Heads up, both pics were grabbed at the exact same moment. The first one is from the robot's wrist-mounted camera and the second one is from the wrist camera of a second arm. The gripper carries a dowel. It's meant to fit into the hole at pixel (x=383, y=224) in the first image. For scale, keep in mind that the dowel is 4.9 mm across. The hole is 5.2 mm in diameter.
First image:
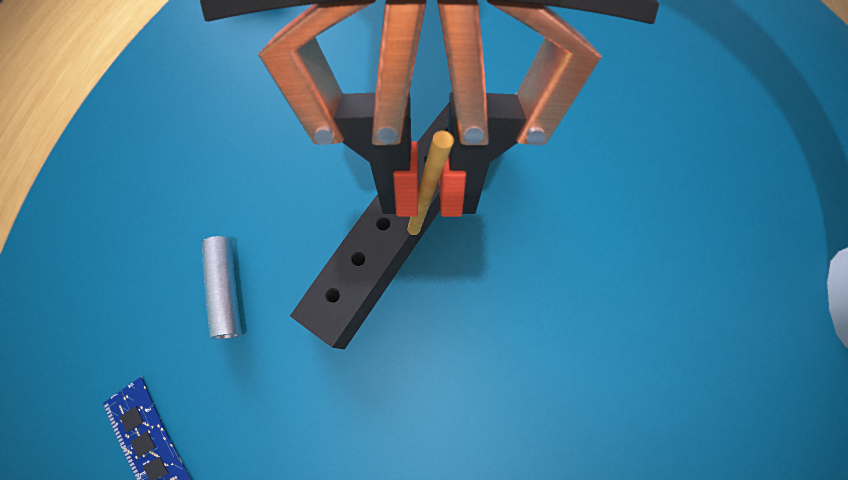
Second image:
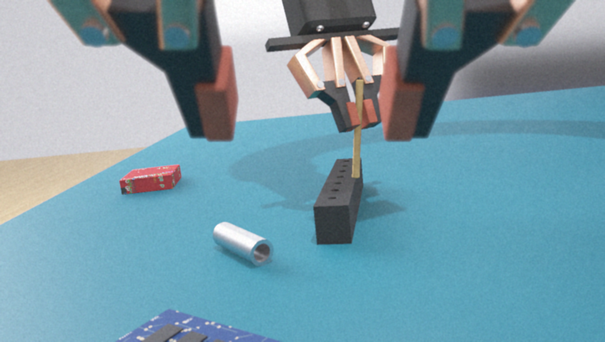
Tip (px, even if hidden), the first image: (413, 229)
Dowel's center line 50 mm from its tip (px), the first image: (433, 168)
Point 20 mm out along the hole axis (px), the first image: (377, 203)
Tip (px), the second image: (355, 177)
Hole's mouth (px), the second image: (338, 183)
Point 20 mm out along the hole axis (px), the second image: (335, 154)
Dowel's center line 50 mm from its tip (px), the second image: (358, 103)
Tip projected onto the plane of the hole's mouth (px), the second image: (355, 180)
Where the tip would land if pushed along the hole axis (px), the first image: (413, 231)

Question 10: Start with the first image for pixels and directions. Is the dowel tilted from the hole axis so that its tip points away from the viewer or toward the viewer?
Away

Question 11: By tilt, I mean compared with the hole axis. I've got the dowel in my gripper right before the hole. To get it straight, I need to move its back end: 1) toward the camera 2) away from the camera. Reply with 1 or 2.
2

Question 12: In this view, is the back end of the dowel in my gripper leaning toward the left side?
No

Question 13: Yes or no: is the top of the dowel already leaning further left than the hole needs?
no

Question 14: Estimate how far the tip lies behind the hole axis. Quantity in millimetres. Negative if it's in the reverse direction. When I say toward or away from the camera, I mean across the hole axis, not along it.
-5

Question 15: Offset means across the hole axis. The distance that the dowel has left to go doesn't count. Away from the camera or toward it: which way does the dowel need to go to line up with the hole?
away
